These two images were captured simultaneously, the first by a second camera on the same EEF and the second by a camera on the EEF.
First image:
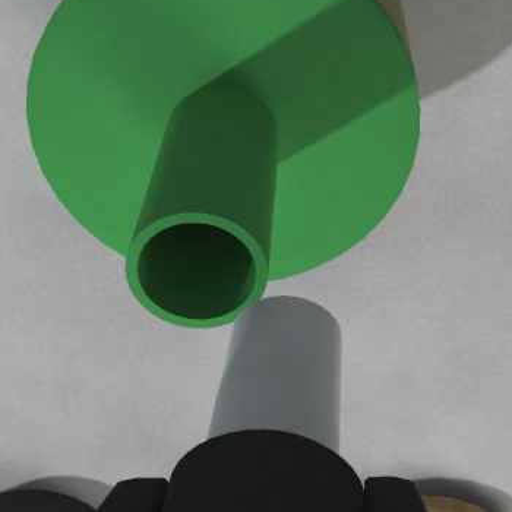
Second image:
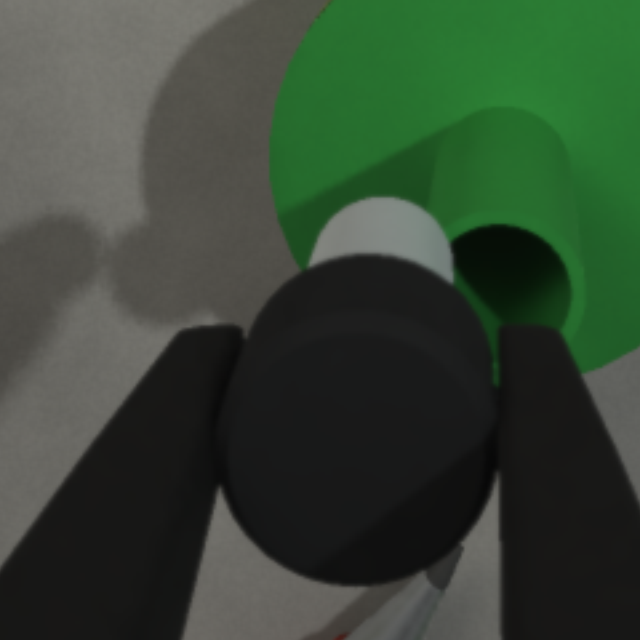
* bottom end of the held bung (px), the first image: (287, 338)
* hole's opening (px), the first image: (196, 272)
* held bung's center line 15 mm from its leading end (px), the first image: (273, 447)
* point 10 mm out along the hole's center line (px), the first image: (185, 331)
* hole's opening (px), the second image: (499, 293)
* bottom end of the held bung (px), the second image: (382, 265)
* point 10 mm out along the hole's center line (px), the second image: (497, 347)
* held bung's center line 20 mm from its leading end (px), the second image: (368, 371)
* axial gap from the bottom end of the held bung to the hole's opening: 5.5 mm
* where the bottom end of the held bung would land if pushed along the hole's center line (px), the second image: (388, 239)
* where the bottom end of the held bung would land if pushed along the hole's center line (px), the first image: (288, 306)
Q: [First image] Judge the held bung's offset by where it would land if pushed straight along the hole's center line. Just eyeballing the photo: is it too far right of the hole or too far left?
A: It's too far right.
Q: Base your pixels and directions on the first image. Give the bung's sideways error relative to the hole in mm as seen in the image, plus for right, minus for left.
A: +10.7 mm
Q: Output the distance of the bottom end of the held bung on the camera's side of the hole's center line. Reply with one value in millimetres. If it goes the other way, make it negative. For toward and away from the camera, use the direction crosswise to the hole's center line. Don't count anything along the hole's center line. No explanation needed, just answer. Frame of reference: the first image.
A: -3.4
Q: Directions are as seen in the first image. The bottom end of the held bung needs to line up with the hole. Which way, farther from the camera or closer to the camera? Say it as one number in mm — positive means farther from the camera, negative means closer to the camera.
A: -3.4
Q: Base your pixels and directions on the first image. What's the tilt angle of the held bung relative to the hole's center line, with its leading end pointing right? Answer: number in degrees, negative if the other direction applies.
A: 3
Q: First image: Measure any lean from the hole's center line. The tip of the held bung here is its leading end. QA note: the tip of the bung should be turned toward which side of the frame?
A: Left
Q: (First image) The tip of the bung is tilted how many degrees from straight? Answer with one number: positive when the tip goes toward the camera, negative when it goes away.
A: +3°
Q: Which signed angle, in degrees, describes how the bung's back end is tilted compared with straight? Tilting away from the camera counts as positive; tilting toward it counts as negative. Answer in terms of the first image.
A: +3°
